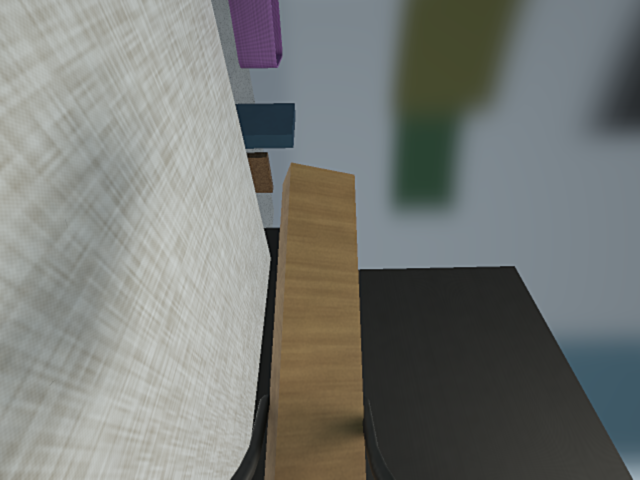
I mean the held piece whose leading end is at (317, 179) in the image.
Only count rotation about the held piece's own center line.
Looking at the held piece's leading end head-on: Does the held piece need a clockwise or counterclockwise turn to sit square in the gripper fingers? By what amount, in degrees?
Clockwise, 18°

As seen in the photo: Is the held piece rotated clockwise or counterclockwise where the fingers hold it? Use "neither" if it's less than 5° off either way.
Clockwise
